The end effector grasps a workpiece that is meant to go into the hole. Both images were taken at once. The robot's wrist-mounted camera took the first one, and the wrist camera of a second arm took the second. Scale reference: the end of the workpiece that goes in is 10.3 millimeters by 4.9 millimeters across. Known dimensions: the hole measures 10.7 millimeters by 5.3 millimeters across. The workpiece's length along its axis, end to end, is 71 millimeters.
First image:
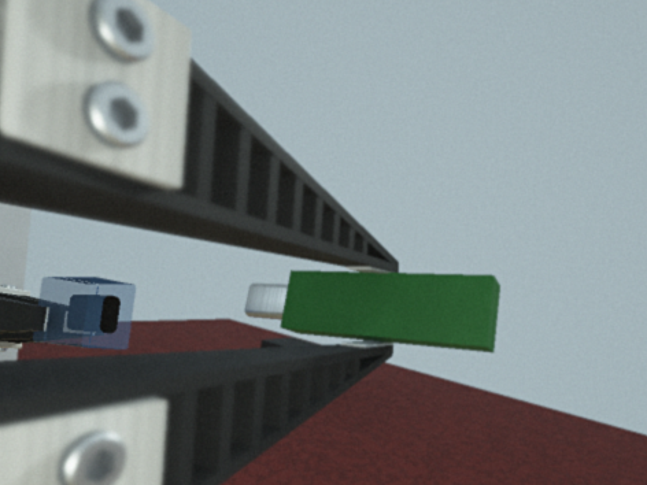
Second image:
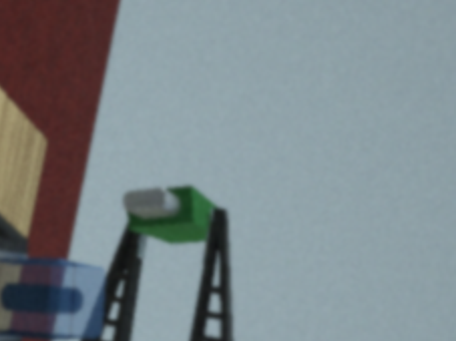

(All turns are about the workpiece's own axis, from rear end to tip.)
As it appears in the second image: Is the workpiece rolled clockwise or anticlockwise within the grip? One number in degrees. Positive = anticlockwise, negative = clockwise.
+12

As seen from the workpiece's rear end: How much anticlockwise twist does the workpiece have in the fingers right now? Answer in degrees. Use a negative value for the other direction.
-12

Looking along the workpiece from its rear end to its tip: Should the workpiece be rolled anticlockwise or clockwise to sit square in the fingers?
Anticlockwise

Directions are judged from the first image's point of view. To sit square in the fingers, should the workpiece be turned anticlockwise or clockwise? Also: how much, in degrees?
Anticlockwise, 12°
